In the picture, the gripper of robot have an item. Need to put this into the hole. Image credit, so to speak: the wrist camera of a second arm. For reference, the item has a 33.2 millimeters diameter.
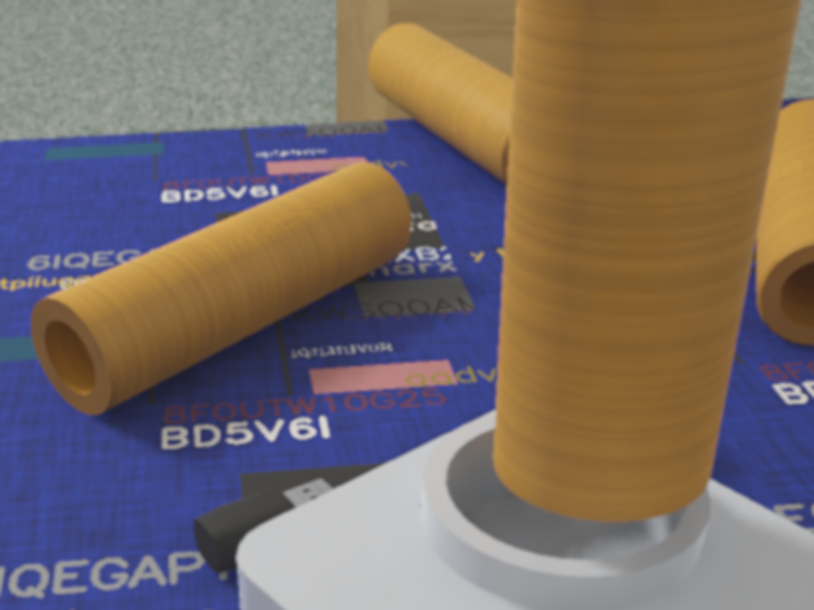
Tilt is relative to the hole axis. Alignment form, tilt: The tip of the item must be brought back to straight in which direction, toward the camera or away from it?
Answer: The tip must be brought back 3° away from the camera.
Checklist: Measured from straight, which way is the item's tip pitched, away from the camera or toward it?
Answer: The tip is pitched 3° toward the camera.
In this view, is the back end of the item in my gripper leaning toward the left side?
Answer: Yes
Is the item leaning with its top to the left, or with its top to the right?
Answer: Top to the left
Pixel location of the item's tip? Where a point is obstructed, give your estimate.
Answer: (599, 462)
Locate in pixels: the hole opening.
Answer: (563, 484)
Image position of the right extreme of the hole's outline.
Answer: (686, 503)
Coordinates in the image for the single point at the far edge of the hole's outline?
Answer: (576, 422)
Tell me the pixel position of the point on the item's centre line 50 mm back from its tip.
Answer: (638, 136)
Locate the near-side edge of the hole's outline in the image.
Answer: (549, 557)
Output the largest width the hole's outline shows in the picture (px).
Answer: 242 px
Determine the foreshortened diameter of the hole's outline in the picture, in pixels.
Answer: 137 px
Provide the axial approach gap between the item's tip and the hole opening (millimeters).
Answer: 5 mm
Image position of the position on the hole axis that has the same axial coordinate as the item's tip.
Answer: (568, 457)
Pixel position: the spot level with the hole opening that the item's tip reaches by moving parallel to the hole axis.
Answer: (594, 488)
